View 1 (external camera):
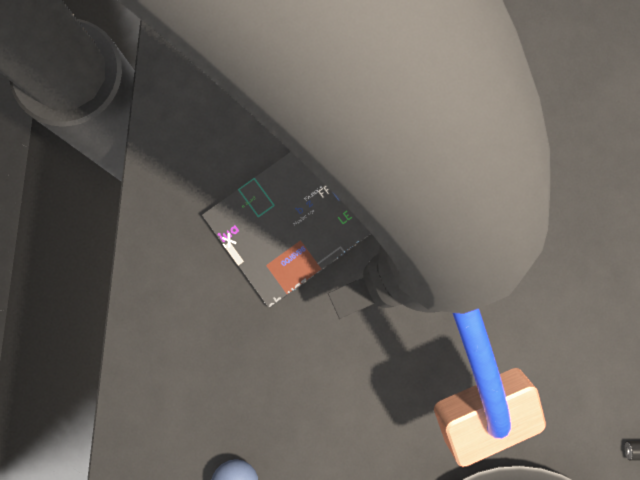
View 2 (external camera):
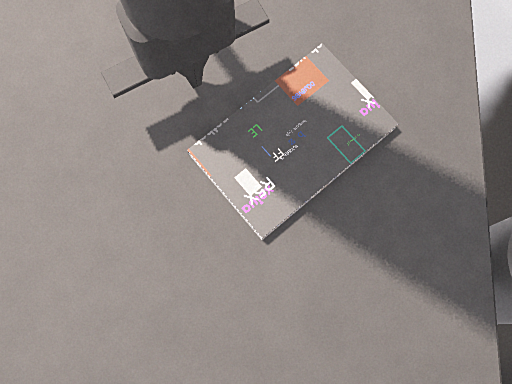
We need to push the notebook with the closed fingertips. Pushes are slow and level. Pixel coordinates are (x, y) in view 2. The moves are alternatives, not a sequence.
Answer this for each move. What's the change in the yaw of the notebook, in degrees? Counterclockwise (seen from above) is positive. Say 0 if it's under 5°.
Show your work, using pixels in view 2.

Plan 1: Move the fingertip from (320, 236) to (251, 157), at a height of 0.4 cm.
Center of mass: (292, 139)
Looking along the push, its line passes 3.4 cm left of the center of mass.
Pushing on the left turns it clockwise.
Answer: -32

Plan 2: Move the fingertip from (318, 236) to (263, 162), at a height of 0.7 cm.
Center of mass: (292, 139)
Looking along the push, its line passes 3.0 cm left of the center of mass.
Pushing on the left turns it clockwise.
Answer: -25

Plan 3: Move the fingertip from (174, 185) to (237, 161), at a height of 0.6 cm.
Center of mass: (292, 139)
Looking along the push, its line passes 0.1 cm right of the center of mass.
That leaves almost no lever to turn it.
Answer: 0
